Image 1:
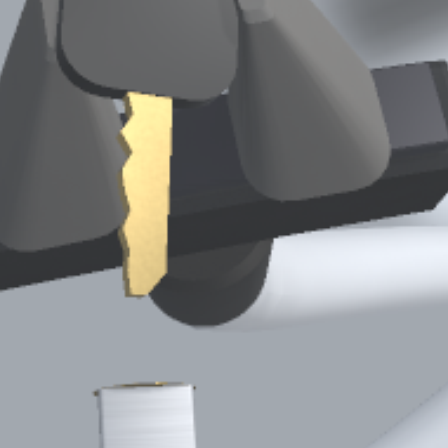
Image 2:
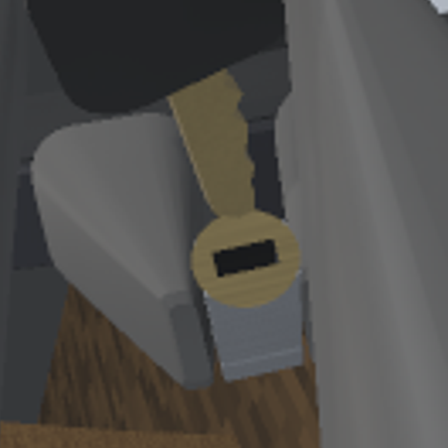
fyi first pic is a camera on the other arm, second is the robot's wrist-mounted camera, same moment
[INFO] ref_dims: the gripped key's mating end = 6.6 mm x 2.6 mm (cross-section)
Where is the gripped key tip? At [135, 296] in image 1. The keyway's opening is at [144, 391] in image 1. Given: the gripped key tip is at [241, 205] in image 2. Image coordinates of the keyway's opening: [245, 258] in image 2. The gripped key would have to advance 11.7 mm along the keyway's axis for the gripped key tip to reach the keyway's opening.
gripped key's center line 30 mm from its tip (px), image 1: [146, 71]
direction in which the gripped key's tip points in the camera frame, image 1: [-0.04, 0.99, -0.10]
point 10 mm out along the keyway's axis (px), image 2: [241, 224]
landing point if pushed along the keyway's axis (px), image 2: [247, 246]
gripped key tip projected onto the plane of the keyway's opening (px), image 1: [140, 389]
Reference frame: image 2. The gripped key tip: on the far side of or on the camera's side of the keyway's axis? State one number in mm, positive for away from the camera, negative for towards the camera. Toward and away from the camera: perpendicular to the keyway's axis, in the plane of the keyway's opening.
2
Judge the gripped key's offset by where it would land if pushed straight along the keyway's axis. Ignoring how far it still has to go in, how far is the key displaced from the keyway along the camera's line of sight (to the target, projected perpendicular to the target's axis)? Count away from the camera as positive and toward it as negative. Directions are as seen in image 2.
+2 mm
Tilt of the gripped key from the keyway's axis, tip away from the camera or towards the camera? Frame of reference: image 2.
towards
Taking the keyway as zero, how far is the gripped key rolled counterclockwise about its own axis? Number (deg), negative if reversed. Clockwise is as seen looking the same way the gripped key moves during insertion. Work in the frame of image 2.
14
